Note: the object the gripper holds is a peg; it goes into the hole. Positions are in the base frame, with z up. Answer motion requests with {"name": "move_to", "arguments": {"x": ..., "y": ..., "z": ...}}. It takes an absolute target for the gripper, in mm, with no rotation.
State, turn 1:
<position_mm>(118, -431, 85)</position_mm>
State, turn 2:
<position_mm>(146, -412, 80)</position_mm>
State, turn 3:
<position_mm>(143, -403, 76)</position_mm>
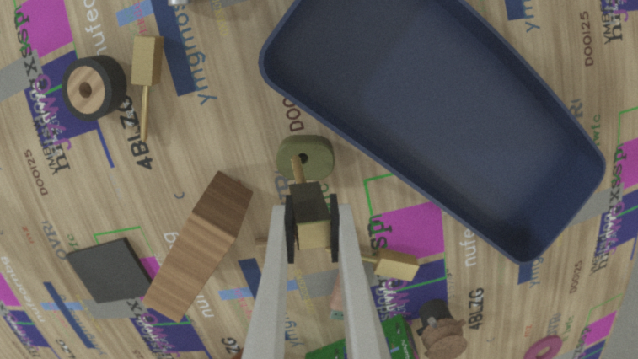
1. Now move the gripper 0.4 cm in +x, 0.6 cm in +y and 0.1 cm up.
{"name": "move_to", "arguments": {"x": 147, "y": -397, "z": 77}}
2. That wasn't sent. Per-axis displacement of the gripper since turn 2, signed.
(-3, 9, -4)
